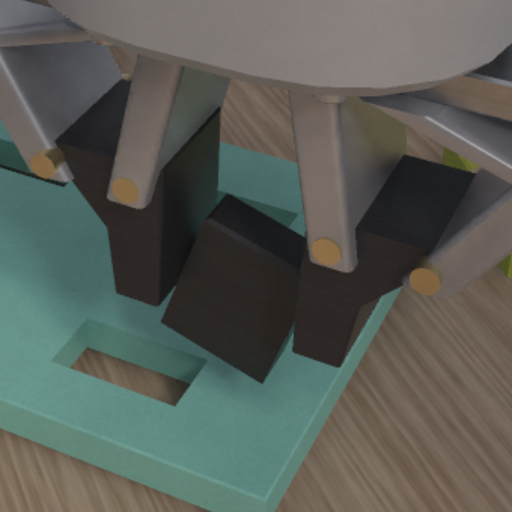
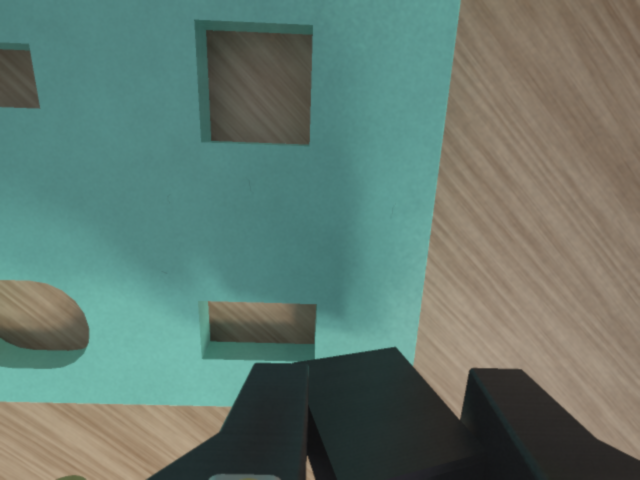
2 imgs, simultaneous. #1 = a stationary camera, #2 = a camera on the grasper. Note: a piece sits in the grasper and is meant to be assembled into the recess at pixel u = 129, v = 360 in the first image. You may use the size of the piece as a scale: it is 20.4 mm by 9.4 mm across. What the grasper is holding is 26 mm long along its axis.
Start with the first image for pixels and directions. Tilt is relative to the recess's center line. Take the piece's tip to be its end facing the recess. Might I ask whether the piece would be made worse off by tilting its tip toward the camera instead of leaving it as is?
No

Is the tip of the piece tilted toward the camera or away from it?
away

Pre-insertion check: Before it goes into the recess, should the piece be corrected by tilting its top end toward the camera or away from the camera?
Its top end should be tilted 7° away from the camera.

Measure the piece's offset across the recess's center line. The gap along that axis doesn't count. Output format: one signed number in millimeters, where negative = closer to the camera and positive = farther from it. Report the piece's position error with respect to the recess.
-7.9

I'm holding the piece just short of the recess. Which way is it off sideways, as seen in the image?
Right.

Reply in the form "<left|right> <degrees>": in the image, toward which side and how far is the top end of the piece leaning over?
right 15

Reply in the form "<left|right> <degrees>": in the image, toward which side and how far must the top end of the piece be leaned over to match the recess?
left 15

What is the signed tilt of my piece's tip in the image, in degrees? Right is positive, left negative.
-15°
